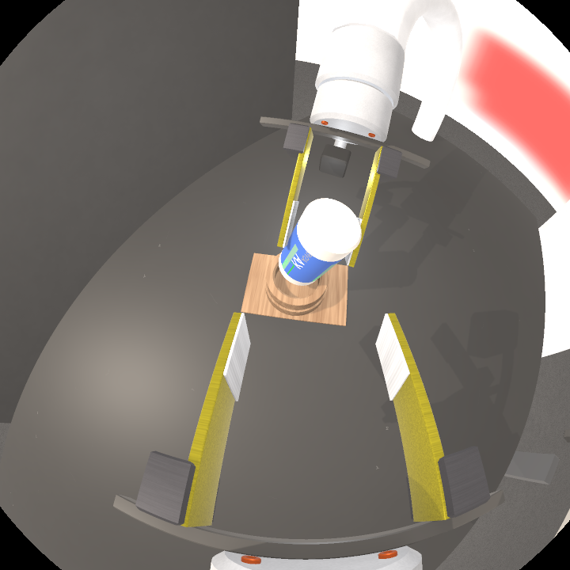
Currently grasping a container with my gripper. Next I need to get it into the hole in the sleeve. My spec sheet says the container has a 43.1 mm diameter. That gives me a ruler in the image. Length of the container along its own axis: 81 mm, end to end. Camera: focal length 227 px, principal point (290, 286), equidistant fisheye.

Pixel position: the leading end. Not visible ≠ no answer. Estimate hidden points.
(299, 264)
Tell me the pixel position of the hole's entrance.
(297, 275)
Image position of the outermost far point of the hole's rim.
(300, 256)
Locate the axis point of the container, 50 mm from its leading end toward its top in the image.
(318, 242)
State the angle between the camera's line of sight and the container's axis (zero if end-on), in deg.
27°
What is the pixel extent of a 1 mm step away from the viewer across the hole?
0.9
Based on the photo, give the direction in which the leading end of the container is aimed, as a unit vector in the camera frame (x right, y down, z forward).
[-0.25, 0.26, 0.93]
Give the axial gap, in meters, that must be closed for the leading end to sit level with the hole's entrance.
0.0051 m
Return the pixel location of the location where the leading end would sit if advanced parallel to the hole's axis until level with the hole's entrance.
(299, 267)
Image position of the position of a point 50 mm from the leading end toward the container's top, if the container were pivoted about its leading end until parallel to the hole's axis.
(305, 234)
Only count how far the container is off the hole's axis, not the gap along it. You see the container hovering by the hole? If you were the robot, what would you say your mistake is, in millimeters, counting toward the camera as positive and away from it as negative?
-9.2 mm
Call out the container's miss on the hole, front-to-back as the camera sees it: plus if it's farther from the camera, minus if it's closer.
+9.2 mm
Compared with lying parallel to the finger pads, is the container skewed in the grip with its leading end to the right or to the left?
left
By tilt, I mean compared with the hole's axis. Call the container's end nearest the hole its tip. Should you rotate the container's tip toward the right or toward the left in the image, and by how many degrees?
Toward the right, 13°
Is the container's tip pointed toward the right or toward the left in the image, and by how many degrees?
Toward the left, 13°
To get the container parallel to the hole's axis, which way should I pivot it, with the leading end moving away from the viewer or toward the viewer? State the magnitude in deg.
toward, 6°
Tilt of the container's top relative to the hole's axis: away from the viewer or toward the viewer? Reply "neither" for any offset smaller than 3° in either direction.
toward
